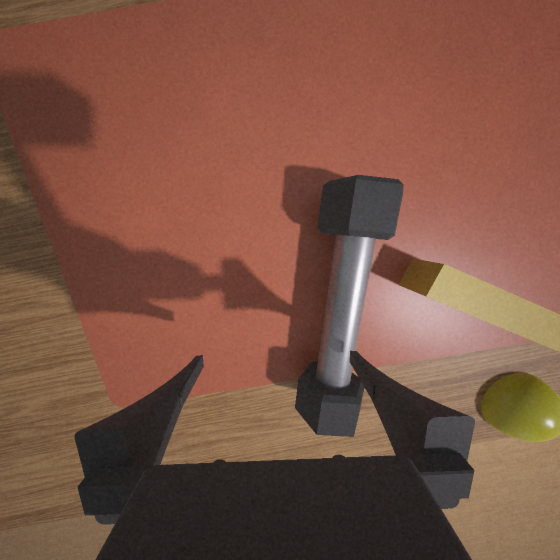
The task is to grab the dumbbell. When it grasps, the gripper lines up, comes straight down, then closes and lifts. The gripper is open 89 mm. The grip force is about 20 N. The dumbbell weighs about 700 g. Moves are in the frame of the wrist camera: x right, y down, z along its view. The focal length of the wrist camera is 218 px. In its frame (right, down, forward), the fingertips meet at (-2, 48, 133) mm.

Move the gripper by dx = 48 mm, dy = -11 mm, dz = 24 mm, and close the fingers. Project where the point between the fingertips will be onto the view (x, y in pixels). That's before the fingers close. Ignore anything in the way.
(344, 331)

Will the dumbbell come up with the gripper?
Yes.

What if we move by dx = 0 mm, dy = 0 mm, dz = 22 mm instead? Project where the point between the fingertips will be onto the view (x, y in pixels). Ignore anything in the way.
(277, 347)

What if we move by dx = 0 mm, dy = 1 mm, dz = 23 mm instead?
(277, 347)
